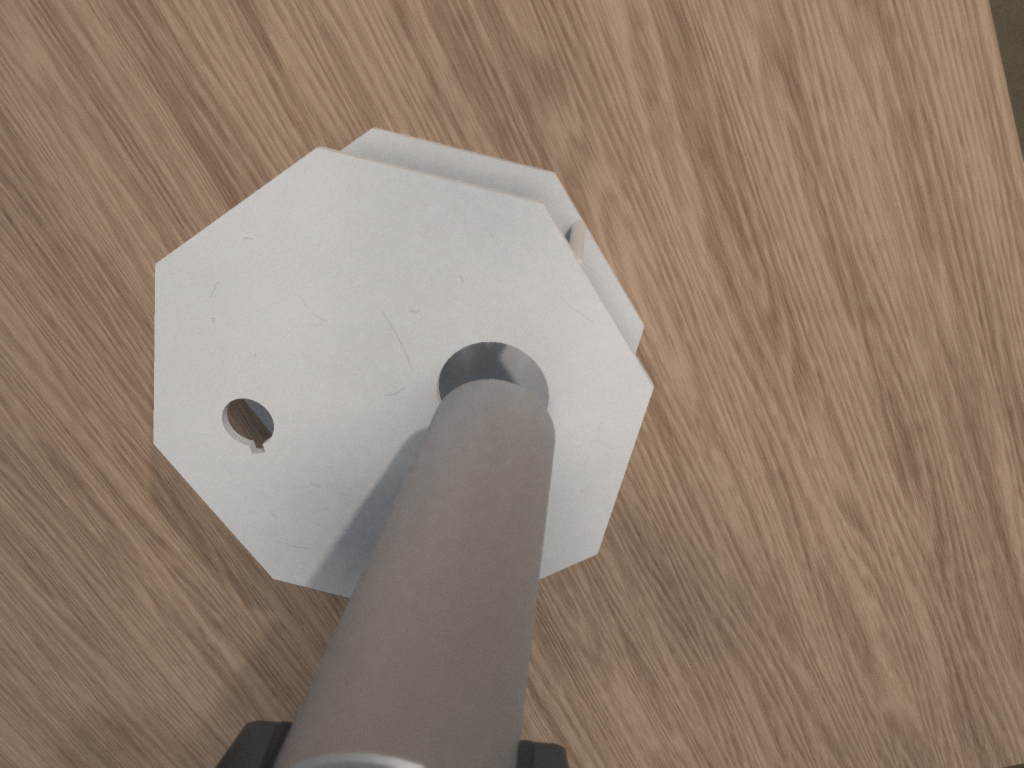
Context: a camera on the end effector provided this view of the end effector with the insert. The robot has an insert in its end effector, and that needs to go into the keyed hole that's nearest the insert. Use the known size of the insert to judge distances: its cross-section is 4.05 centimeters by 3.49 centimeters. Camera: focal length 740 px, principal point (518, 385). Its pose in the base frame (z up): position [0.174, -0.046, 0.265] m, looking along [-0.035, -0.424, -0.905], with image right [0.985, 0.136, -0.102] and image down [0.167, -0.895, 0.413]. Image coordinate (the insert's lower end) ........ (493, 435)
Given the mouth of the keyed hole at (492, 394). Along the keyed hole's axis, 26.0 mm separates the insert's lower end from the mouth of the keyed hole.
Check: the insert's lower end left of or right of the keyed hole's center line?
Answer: right
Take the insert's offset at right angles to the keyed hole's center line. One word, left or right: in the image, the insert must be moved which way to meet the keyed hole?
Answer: left
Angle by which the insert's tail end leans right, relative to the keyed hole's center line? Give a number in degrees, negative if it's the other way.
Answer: 0
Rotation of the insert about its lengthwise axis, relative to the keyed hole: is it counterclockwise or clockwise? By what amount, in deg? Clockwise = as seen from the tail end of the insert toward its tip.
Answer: clockwise, 12 deg
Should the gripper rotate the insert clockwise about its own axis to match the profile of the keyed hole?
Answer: no
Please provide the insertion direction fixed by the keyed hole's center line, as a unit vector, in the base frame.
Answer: [0.00, 0.00, -1.00]
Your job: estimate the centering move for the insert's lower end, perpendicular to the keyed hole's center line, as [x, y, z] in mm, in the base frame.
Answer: [-3.7, -0.4, 0.0]
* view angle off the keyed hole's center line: 26 deg
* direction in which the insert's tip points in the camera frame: [0.10, -0.41, 0.90]
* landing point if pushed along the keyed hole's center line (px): (504, 395)
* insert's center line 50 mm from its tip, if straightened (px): (463, 543)
